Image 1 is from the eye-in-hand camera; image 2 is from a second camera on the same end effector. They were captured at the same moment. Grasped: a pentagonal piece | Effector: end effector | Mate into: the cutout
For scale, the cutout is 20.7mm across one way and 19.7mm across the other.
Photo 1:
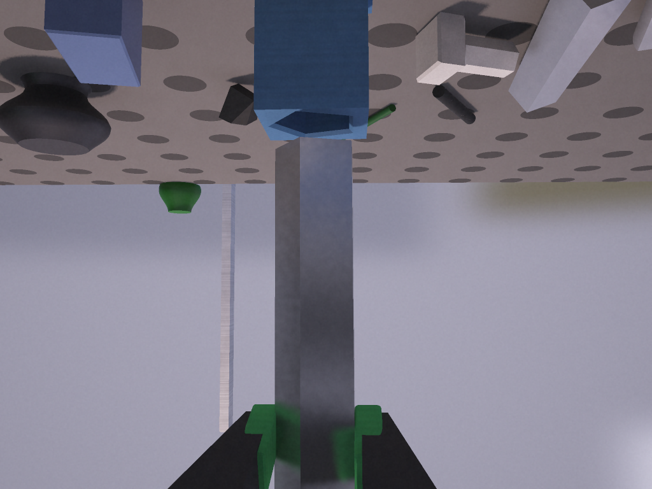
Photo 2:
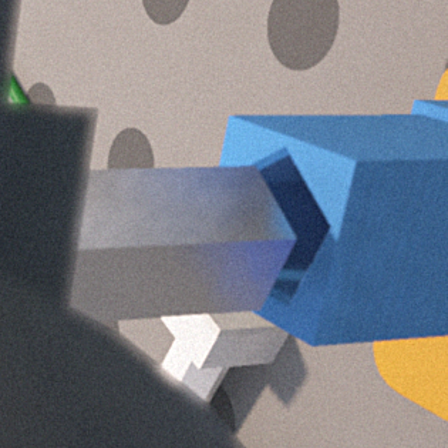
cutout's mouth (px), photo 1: [314, 125]
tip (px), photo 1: [317, 148]
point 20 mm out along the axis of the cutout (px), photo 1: [315, 202]
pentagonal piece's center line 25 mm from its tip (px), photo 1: [317, 246]
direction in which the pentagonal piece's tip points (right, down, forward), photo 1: [-0.01, -1.00, 0.09]
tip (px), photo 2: [241, 237]
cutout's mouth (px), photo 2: [268, 226]
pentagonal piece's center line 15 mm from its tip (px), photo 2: [152, 242]
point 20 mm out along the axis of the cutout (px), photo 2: [153, 230]
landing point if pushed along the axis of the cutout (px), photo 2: [278, 236]
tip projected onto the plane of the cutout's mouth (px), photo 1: [317, 122]

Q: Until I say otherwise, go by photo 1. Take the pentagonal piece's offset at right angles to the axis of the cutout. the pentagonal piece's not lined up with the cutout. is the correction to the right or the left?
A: to the left

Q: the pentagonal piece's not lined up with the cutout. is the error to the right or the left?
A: to the right

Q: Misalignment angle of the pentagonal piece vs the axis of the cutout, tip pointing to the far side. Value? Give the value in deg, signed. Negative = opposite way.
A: 0

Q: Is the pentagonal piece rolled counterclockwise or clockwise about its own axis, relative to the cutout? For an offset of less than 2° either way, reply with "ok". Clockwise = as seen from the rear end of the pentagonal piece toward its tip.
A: ok

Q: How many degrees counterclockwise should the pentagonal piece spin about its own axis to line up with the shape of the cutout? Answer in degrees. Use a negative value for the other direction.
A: -1

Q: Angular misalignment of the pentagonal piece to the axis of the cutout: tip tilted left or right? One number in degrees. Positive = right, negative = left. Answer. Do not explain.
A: 0

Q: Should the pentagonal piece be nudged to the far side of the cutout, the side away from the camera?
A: Yes

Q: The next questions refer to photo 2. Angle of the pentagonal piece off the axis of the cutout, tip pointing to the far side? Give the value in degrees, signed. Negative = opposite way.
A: 0
